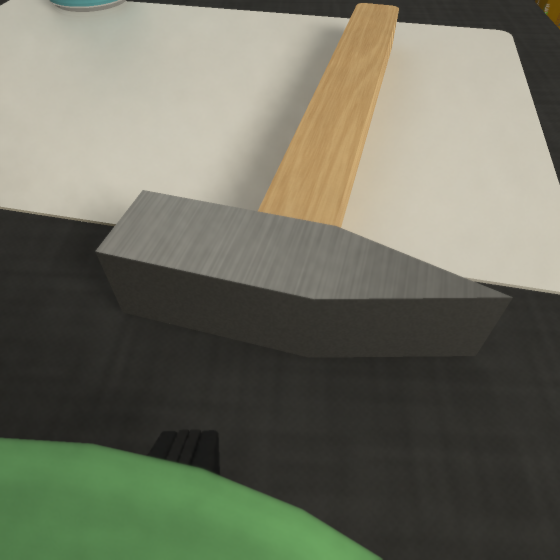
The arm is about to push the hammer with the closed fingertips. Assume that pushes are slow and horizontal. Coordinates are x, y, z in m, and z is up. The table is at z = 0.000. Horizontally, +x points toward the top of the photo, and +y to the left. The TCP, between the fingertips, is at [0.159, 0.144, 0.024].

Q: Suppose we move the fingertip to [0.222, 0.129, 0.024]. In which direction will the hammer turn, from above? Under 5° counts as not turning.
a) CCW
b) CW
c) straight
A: c

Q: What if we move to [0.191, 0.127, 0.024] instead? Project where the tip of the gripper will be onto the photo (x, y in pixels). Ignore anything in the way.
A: [271, 341]

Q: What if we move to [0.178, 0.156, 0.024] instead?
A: [153, 385]
